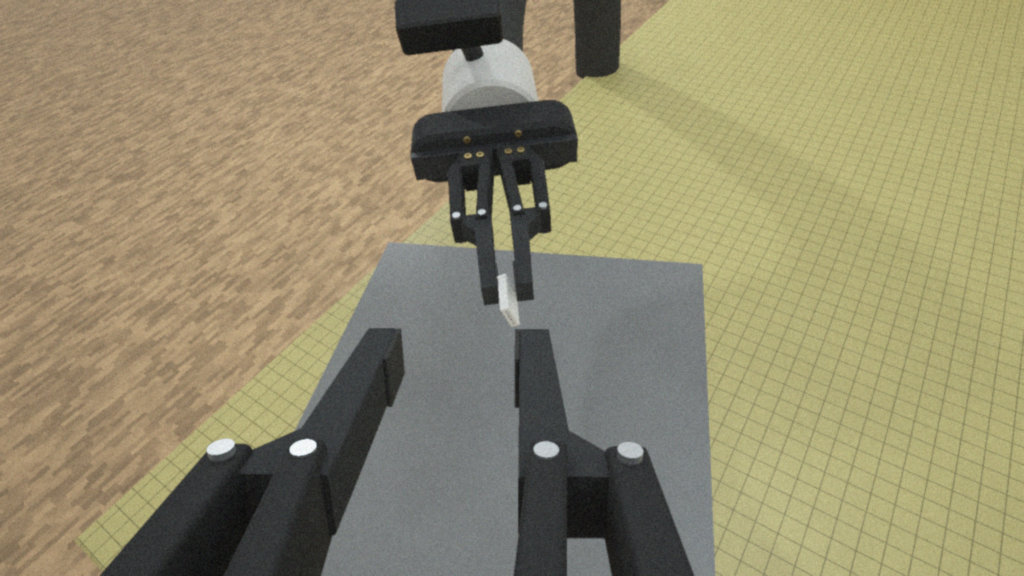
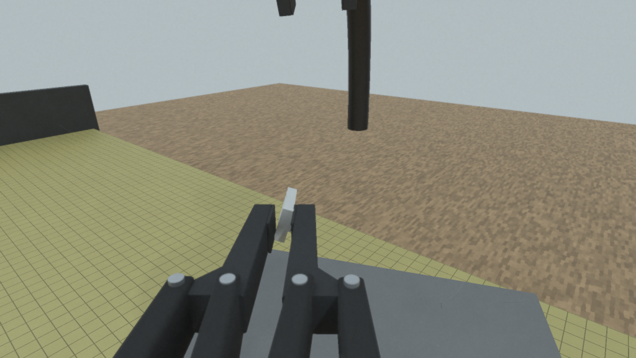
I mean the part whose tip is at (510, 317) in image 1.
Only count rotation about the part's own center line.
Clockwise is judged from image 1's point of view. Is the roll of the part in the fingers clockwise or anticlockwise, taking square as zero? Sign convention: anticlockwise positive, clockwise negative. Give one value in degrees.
17.4
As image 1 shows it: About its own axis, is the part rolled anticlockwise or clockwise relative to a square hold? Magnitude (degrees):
anticlockwise, 17.4 degrees
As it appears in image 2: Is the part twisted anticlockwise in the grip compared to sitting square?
no
